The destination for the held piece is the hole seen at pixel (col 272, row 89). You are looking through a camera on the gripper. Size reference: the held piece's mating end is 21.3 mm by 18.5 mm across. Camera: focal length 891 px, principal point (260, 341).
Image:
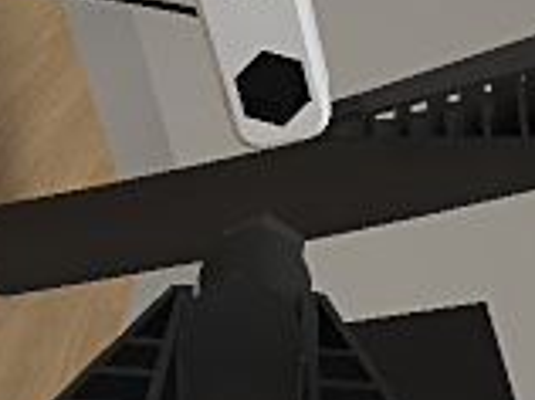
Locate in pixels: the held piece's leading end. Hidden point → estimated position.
(263, 253)
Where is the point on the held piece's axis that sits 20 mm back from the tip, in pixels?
(254, 294)
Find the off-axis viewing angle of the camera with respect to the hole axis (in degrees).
18°
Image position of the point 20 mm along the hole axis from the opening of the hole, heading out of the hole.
(270, 113)
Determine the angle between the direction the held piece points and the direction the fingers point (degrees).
4°
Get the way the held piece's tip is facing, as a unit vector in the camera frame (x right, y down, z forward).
[0.11, -0.53, 0.84]
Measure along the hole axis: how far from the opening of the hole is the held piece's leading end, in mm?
Can't tell exactly from this far: probably 59 to 86 mm. A closer look would help.
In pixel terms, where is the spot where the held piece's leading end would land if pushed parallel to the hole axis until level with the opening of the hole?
(273, 150)
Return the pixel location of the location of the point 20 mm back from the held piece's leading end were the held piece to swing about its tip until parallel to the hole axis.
(259, 297)
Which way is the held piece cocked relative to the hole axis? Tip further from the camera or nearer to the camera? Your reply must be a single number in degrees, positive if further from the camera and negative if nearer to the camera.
1
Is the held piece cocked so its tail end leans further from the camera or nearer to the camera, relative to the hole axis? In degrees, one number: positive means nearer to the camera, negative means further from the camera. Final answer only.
1
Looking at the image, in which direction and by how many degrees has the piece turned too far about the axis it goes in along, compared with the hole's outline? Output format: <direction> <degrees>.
clockwise 17
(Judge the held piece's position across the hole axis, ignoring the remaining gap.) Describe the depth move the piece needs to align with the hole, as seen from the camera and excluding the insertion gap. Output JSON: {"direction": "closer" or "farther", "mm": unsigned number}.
{"direction": "closer", "mm": 17.8}
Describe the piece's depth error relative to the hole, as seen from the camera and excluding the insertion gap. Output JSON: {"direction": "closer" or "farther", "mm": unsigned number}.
{"direction": "farther", "mm": 17.8}
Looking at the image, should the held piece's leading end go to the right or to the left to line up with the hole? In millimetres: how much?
left, 2.0 mm
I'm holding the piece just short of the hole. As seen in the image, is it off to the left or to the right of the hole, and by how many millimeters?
To the right, 2.0 mm
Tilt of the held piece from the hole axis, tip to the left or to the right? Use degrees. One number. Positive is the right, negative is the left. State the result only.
4
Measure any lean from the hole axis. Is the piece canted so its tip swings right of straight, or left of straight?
Right
